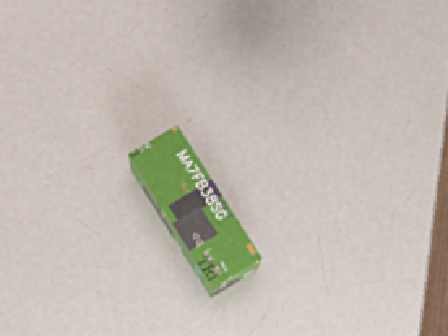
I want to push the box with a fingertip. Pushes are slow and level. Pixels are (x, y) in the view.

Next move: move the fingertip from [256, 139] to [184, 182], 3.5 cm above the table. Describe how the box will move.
It slides, and turns counterclockwise by about 25° (seen from above).
